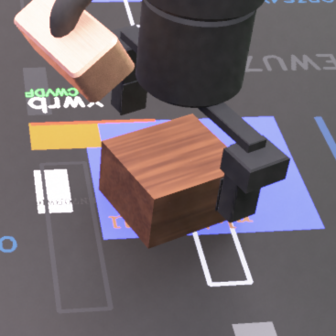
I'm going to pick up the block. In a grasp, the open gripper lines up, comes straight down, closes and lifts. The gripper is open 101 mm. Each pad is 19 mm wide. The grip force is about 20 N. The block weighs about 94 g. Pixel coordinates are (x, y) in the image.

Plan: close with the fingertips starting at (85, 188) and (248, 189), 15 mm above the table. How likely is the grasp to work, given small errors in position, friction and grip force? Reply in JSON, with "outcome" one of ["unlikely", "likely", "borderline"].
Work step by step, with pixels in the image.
Way in: clear.
The fingers overlap it by 23 mm from their tips.
Width at the pads: 81 mm
Once gripped, the pads press on it about 10° from head-on.
Weight: about 94 g
Center of mass: (171, 178), 6 mm horizontally from the middle of where it's gripped
The pads can hold that.
Answer: {"outcome": "likely"}
